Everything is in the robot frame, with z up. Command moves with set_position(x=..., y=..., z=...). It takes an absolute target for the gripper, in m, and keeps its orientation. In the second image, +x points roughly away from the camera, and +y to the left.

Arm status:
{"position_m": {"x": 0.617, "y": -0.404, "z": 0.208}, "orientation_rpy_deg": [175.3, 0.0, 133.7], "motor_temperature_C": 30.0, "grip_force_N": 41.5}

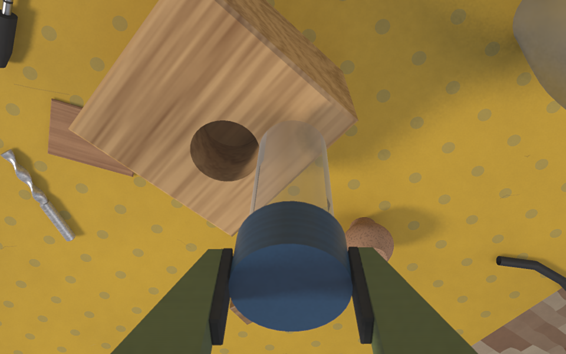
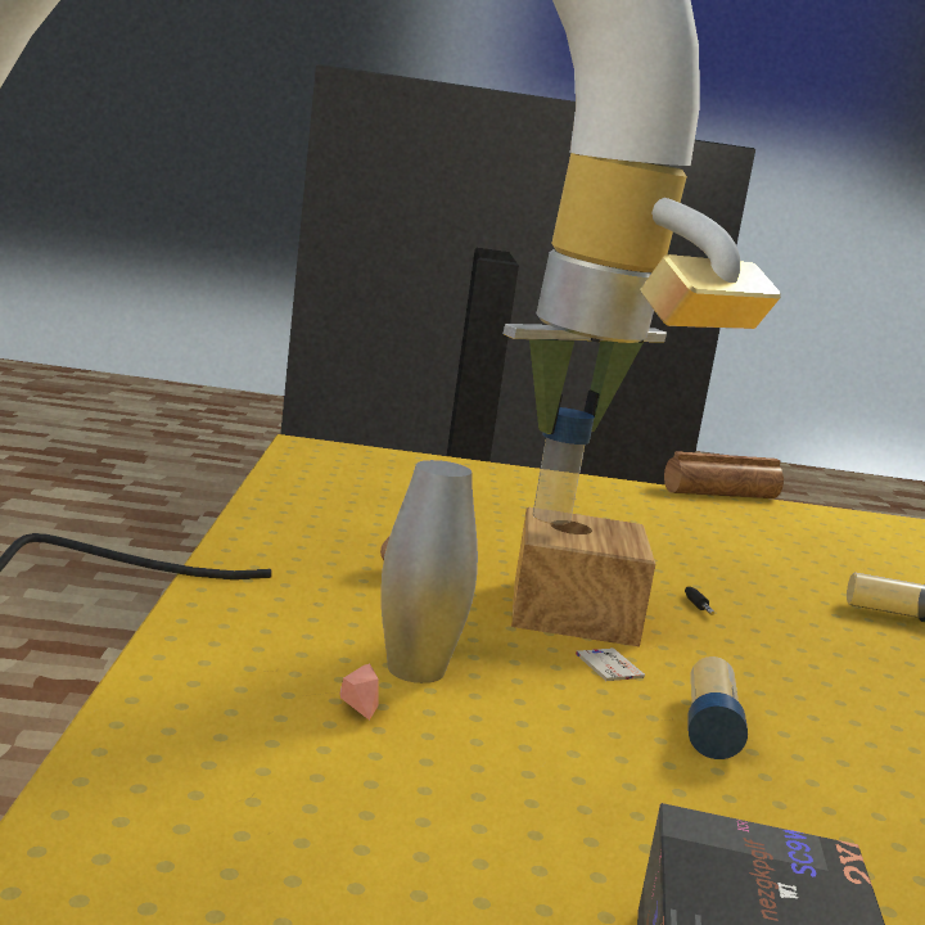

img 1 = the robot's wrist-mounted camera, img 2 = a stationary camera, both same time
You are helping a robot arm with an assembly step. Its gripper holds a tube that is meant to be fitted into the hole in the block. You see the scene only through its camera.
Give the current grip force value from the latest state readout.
41.5 N

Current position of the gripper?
{"x": 0.617, "y": -0.404, "z": 0.208}
